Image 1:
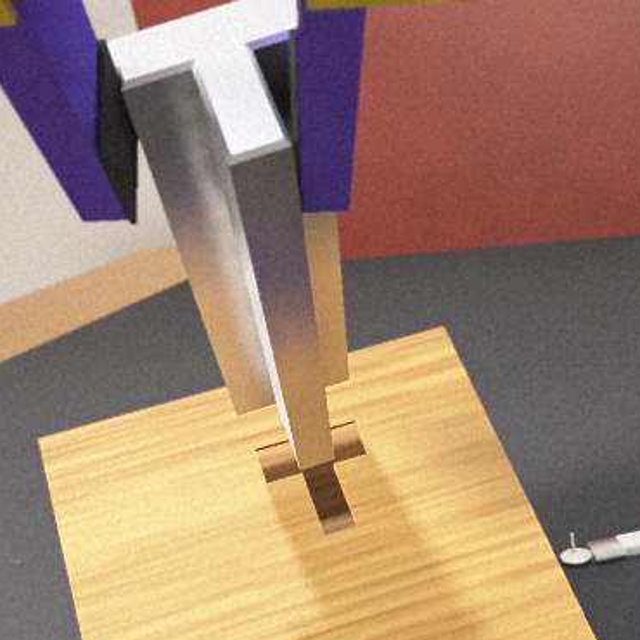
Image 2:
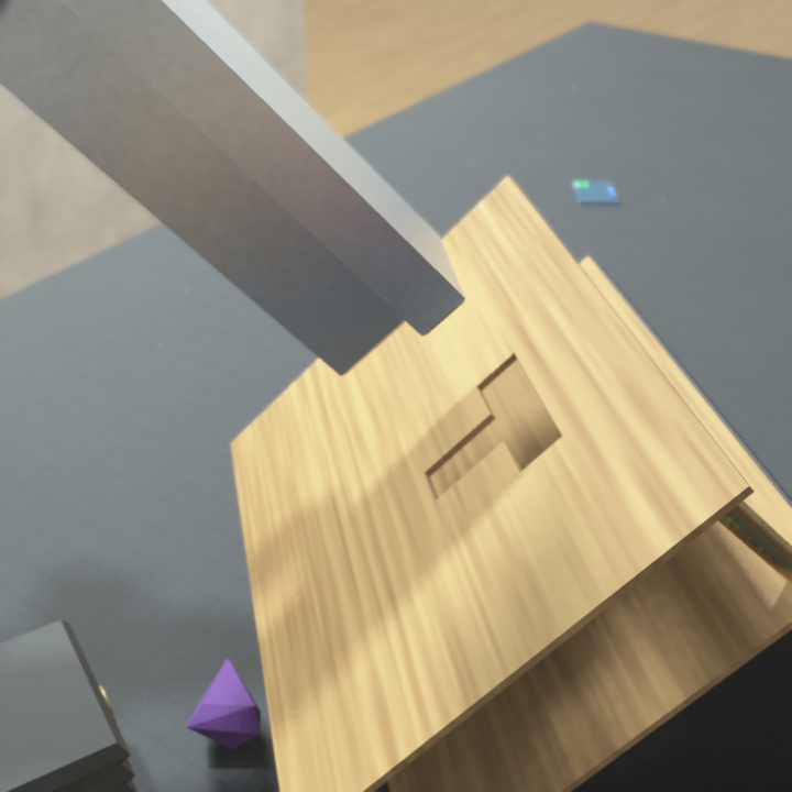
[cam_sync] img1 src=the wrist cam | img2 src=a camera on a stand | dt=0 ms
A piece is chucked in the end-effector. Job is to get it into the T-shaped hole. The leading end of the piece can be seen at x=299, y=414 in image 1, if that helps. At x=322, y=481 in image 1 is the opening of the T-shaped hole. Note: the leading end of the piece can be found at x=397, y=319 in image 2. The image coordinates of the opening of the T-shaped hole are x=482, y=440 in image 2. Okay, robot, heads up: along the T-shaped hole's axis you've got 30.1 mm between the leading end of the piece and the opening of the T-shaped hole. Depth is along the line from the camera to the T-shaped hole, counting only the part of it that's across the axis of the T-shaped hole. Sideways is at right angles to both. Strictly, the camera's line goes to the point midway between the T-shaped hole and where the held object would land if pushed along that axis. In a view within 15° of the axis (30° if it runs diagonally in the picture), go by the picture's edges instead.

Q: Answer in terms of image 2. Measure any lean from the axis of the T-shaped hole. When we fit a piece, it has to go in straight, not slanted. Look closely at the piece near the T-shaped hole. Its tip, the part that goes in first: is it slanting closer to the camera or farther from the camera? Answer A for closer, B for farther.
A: A

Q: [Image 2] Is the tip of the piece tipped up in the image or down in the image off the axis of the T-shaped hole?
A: down

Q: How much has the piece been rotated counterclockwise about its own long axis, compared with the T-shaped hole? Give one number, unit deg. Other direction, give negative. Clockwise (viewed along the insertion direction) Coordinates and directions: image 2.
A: -1

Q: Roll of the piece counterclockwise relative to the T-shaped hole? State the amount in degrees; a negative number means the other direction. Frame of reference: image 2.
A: -1
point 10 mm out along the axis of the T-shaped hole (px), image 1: x=325, y=466
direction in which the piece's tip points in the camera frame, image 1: [0.12, 0.44, 0.89]
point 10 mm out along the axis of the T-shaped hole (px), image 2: x=449, y=414
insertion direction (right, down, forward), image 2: [0.67, 0.51, 0.53]
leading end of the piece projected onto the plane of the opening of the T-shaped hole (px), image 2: x=499, y=402
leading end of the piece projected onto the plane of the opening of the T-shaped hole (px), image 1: x=295, y=465
